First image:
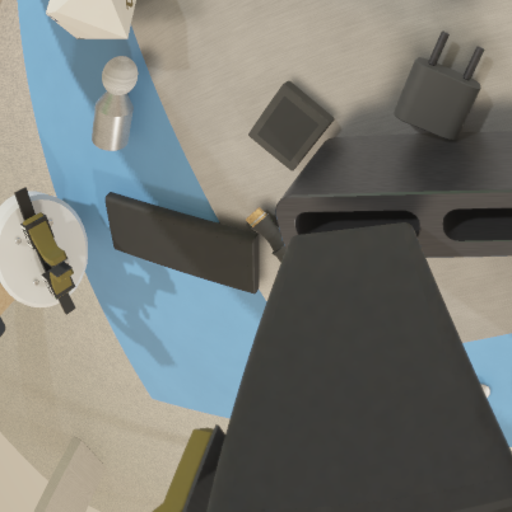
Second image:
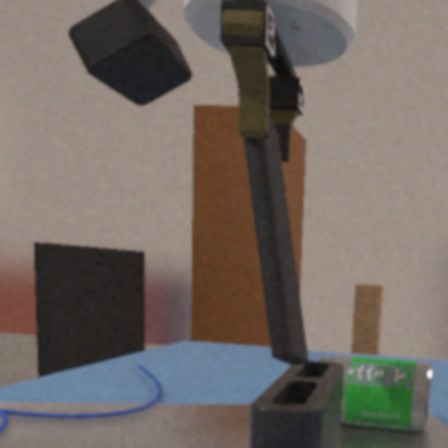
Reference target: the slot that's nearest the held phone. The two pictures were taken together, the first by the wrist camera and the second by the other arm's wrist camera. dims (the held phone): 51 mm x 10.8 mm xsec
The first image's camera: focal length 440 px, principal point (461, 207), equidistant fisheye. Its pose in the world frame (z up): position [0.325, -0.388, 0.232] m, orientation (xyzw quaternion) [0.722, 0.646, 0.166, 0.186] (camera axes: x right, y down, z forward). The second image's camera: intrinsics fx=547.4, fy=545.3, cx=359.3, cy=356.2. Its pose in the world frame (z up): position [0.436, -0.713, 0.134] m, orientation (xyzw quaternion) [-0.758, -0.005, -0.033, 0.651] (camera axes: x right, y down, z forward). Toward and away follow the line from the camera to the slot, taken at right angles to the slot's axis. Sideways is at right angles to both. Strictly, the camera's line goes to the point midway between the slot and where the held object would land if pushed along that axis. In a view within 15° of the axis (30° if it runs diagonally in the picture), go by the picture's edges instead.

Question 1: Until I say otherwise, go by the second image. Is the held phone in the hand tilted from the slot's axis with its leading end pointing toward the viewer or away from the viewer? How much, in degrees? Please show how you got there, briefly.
If it were straight, the held phone would be seen about 81° from end-on
It's seen about 96° from end-on
Its rear end leans 96 - 81 = 15° away from the viewer, so its leading end points toward the viewer
So: toward, 15°

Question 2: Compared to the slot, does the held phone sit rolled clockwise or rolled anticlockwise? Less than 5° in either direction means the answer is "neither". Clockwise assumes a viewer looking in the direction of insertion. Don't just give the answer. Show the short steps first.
Across its leading end, its midline runs from (283, 362) to (300, 359)
Matched to the slot, that would run from (283, 362) to (300, 359)
So it's rolled about 0°
So: neither

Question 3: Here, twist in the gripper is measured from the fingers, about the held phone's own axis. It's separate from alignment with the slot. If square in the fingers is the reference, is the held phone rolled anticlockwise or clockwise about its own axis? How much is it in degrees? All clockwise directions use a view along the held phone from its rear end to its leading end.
anticlockwise, 1°

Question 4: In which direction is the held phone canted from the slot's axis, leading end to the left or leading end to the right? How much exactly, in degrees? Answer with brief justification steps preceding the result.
Leading end at (292, 360)
50 mm back along its center line: (279, 264)
If it were straight, that would be at (295, 259)
The difference has a component of 17.1 px to the left
At about 2.03 px/mm, that's 17.1 / 2.03 = 8.4 mm
Its rear end leans asin(8.4 / 50) = 10° that way, so its leading end points to the right
So: right, 10°

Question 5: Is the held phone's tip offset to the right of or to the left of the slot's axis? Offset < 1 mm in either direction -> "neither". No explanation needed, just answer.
left

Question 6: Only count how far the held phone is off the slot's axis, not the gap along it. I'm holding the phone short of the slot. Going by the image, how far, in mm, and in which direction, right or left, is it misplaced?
2.7 mm, left

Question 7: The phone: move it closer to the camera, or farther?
Closer

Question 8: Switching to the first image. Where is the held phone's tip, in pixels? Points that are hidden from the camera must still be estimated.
(351, 240)

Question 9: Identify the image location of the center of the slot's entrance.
(355, 227)

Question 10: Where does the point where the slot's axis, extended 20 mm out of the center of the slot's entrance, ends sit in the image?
(345, 254)

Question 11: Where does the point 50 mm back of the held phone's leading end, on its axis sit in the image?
(351, 298)

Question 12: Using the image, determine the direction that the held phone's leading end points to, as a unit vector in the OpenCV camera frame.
[-0.23, -0.27, 0.93]

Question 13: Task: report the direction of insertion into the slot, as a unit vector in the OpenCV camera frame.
[0.00, -0.48, 0.88]

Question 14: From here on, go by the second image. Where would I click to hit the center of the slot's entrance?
(296, 391)

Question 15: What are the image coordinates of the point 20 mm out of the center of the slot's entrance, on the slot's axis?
(297, 352)

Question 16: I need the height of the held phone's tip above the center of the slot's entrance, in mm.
15.2 mm

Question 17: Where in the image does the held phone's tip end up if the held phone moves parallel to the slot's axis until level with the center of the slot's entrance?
(290, 390)

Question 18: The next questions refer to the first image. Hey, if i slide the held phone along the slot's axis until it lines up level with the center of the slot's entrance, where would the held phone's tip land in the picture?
(358, 221)

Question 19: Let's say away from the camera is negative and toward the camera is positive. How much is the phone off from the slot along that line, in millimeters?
+3.6 mm

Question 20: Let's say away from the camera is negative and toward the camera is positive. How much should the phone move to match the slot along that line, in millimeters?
-3.6 mm
